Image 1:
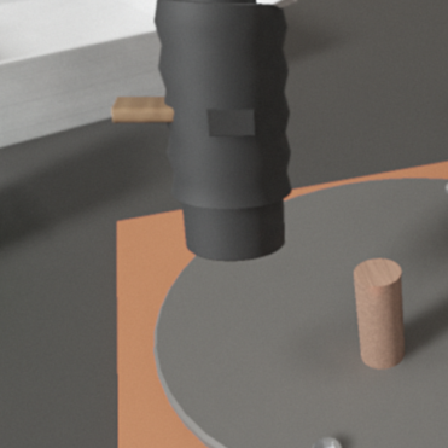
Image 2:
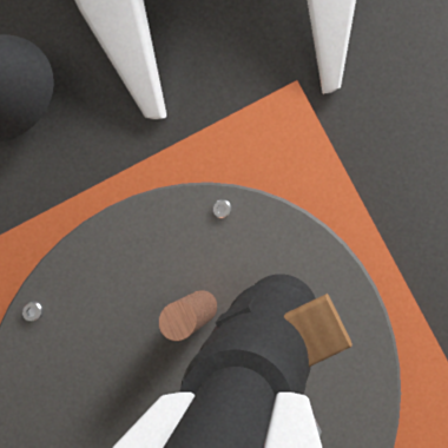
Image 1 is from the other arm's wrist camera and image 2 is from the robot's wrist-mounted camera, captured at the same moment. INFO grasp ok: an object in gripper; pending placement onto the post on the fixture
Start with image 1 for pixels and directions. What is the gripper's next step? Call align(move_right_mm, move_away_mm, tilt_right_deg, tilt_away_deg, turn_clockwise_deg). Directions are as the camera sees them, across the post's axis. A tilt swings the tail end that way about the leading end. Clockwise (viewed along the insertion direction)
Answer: align(26.2, -6.6, -6, -11, 0)
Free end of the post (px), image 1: (377, 272)
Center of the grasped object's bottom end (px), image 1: (236, 243)
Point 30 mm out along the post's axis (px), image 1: (367, 130)
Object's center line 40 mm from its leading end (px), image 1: (221, 22)
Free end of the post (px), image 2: (177, 320)
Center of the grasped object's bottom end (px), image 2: (280, 311)
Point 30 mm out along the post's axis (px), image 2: (132, 347)
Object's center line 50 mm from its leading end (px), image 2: (225, 428)
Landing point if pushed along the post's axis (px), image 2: (284, 306)
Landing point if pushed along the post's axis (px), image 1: (242, 271)
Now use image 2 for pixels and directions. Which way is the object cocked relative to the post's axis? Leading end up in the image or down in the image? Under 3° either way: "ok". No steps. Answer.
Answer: Up
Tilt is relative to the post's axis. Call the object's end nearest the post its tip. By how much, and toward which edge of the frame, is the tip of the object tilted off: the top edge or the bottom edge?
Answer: 12° toward the top edge
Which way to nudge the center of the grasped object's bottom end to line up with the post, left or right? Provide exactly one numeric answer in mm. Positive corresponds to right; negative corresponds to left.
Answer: -26.8
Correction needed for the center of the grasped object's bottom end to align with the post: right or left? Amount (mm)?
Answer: Left, 26.8 mm
